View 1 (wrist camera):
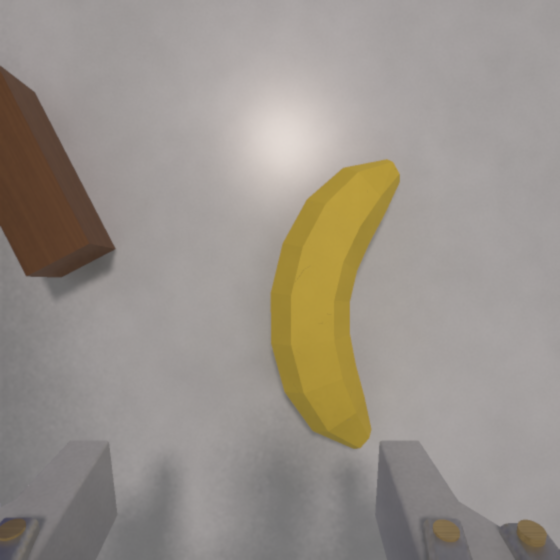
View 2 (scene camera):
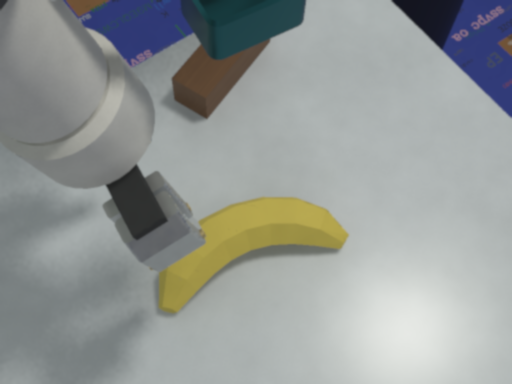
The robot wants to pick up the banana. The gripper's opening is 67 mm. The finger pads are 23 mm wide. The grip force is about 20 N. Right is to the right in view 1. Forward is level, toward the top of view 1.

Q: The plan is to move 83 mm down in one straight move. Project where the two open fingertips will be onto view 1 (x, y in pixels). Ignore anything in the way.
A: (186, 396) and (337, 396)

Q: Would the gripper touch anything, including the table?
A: Yes.
